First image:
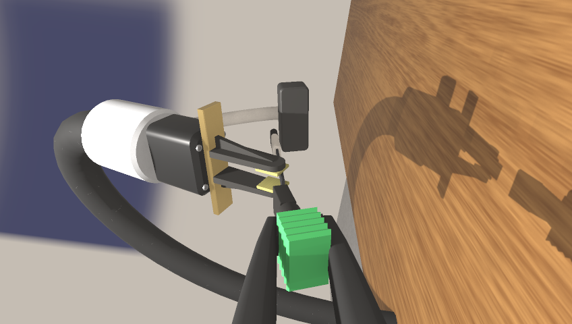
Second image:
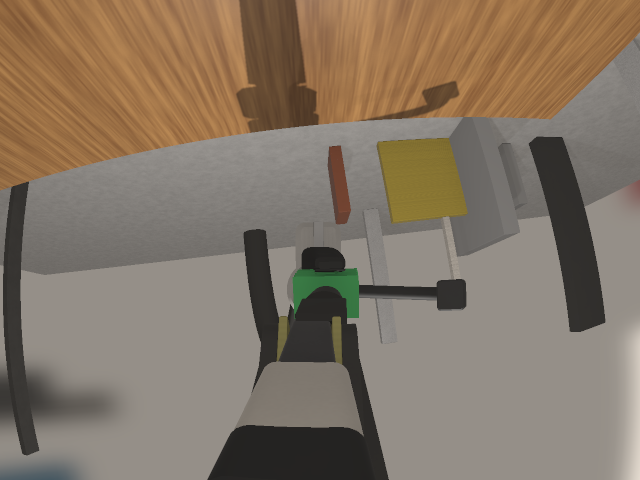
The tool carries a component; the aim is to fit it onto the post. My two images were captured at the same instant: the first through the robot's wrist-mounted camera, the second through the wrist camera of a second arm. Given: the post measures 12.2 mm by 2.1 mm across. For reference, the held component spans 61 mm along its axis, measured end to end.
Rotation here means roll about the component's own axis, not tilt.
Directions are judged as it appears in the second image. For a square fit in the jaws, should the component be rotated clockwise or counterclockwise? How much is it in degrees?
0 degrees
